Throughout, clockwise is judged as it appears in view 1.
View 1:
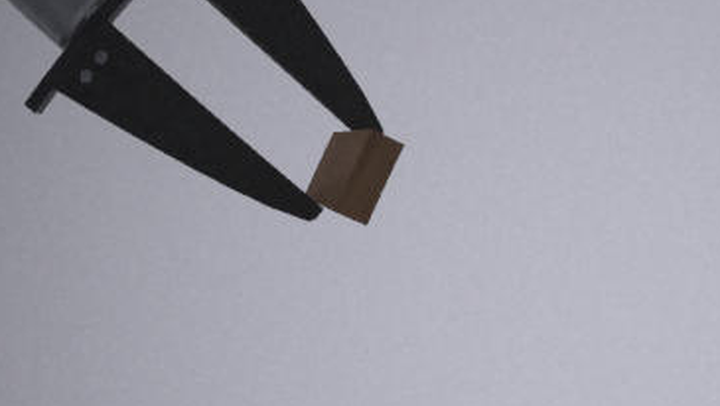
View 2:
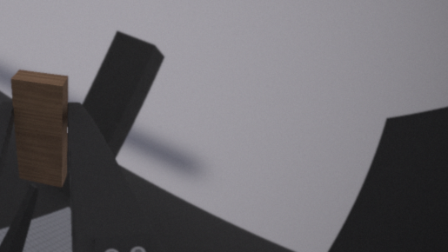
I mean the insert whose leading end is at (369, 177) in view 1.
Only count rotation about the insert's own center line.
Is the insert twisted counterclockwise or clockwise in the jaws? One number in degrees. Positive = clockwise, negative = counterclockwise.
-16
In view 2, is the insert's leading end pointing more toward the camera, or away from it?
Away
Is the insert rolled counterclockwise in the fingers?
Yes
